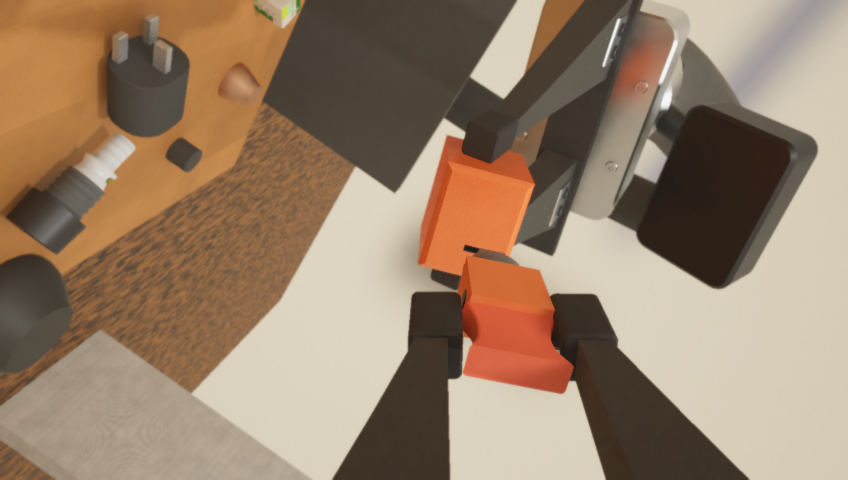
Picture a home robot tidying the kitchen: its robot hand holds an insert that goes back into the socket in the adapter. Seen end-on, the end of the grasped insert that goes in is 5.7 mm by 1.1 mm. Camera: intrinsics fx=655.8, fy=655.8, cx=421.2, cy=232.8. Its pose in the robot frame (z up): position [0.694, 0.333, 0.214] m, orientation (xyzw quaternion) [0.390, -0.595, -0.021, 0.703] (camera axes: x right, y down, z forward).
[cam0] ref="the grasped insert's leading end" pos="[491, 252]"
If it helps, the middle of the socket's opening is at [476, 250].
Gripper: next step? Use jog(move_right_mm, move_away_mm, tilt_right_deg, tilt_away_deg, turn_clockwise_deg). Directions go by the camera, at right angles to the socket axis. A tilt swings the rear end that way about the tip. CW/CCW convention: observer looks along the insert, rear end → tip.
jog(-3.4, 6.4, -1, 2, 3)

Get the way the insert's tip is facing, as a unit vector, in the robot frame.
[-0.65, -0.74, -0.19]

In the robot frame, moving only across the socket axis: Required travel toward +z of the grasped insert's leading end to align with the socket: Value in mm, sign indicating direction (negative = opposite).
+1.8

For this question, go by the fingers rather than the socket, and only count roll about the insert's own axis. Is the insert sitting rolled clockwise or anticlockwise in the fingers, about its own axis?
clockwise

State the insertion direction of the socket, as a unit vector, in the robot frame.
[-0.62, -0.76, -0.20]

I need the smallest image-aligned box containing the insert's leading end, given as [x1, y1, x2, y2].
[477, 247, 505, 257]

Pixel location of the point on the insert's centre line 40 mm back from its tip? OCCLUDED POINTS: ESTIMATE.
[512, 347]

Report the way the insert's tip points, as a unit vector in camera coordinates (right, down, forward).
[0.02, -0.34, 0.94]

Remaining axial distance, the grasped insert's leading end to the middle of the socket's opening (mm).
16.9 mm

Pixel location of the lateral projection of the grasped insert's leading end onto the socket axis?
[479, 281]

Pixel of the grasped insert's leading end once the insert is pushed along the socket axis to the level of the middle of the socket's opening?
[486, 224]
